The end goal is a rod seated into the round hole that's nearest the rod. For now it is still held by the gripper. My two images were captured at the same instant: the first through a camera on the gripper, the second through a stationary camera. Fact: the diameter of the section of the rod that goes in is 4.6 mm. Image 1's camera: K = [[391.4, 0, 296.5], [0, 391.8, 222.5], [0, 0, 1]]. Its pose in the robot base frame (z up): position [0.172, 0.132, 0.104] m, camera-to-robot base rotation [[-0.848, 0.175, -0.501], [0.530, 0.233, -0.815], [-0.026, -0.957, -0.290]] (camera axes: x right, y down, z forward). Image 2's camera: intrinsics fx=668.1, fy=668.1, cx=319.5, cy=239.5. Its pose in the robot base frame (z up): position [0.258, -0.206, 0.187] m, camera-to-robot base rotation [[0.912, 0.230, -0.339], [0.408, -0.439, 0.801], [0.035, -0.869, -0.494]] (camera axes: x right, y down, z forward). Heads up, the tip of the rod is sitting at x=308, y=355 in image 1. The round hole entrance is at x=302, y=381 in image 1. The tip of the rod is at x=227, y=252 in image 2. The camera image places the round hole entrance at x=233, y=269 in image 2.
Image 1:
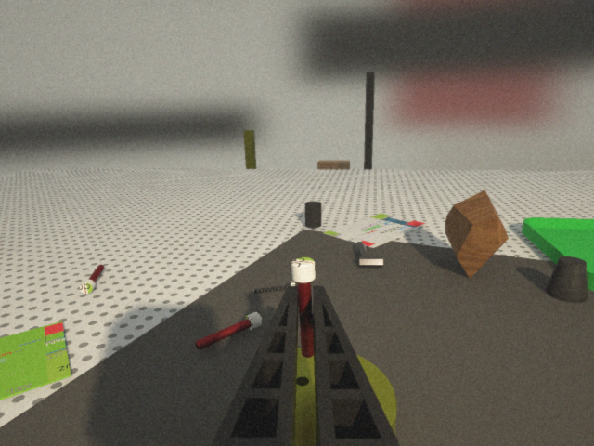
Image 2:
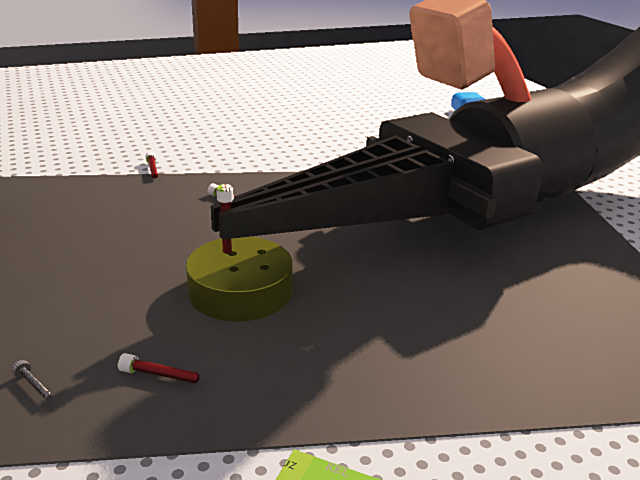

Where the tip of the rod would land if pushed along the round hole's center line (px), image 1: x=308, y=377
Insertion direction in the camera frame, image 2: [-0.04, 0.87, 0.49]
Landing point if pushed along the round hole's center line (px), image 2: x=227, y=268
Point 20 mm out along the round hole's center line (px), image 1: x=301, y=331
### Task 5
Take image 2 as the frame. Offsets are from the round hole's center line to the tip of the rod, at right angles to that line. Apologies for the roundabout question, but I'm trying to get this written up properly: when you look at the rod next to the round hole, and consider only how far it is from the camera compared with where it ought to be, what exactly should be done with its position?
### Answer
Move it closer to the camera
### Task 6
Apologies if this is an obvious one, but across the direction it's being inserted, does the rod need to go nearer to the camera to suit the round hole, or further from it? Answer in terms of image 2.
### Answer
nearer
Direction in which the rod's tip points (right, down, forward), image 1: [0.06, 0.96, 0.27]
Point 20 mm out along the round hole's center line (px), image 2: x=232, y=233
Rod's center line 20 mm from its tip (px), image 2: x=225, y=216
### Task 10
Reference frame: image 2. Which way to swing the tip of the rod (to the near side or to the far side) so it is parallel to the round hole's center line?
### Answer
Near side
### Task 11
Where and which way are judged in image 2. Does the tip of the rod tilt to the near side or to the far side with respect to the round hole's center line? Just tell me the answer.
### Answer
Far side
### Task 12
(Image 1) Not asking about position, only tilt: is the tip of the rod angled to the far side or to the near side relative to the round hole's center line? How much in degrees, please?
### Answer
Near side, 1°
